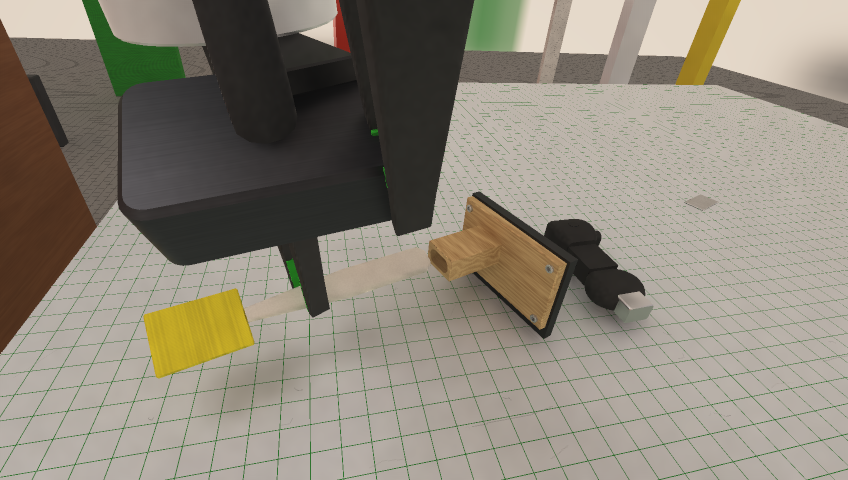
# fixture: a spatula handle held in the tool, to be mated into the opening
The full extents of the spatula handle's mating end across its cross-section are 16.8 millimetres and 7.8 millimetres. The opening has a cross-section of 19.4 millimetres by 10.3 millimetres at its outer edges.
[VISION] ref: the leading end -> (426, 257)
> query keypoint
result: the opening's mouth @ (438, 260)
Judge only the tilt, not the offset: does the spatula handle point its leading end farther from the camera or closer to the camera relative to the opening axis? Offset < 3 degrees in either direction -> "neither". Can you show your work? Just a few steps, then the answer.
If it were straight, the spatula handle would be seen about 62° from end-on
It's seen about 62° from end-on
Its rear end leans 62 - 62 = 0°
=> neither

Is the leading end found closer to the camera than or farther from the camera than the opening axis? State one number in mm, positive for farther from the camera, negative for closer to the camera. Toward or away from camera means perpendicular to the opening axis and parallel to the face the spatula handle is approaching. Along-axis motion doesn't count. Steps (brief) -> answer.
Leading end at (426, 257), opening at (438, 260)
Gap along the axis ≈ 9.6 mm
Pushed straight in, it lands at (439, 253)
Its miss has a component of 3.2 px closer to the camera
Scale that way ≈ 0.8 px/mm
Offset = 3.2 / 0.8 = 4.0 mm
=> -4.0

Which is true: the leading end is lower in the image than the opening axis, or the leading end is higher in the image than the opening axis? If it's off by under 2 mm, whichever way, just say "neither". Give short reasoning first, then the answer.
Leading end at (426, 257), opening at (438, 260)
Gap along the axis ≈ 9.6 mm
Pushed straight in, it lands at (439, 253)
Its miss has a component of 7.0 px up in the image
Scale that way ≈ 1.62 px/mm
Offset = 7.0 / 1.62 = 4.3 mm
=> higher

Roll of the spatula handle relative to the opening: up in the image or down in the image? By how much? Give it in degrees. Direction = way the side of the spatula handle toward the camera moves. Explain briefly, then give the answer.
Across its leading end, its midline runs from (422, 250) to (430, 264)
Matched to the opening, that would run from (421, 253) to (430, 262)
So it's rolled about 24° down in the image
=> 24 degrees down

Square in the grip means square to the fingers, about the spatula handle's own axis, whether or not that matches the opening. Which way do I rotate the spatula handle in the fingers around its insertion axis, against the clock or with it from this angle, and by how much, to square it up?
Against the clock, 24°
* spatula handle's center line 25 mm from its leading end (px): (389, 269)
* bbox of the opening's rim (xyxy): [430, 249, 447, 273]
